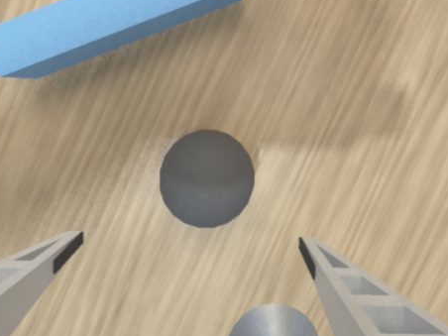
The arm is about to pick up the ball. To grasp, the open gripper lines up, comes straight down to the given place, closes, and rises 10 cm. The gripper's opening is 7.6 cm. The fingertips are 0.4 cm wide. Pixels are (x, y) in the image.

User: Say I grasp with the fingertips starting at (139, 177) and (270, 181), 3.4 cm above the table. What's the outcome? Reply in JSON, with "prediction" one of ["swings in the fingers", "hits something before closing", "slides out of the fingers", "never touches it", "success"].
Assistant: {"prediction": "success"}
